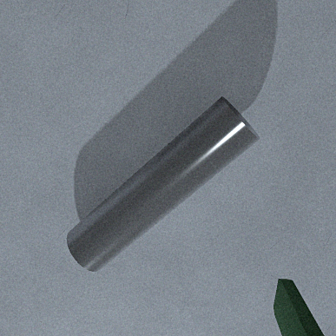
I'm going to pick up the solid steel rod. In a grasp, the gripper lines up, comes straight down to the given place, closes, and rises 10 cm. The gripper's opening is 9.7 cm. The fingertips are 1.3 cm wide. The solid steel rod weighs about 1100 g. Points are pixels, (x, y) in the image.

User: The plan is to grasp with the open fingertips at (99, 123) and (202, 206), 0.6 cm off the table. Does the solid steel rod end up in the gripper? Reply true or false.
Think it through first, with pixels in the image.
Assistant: Way in: clear.
The fingers overlap it by 3.0 cm from their tips.
Width at the pads: 3.5 cm
Once gripped, the pads press on it head-on.
Weight: about 1100 g
Center of mass: (157, 188), 0.5 cm horizontally from the middle of where it's gripped
The pads can hold that.
Answer: true
